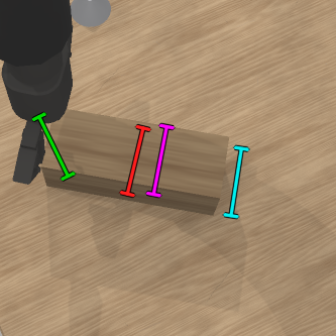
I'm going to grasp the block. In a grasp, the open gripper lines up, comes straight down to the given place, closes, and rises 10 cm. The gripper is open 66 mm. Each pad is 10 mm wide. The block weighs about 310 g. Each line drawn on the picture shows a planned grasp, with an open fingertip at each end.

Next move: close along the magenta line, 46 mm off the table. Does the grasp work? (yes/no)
yes
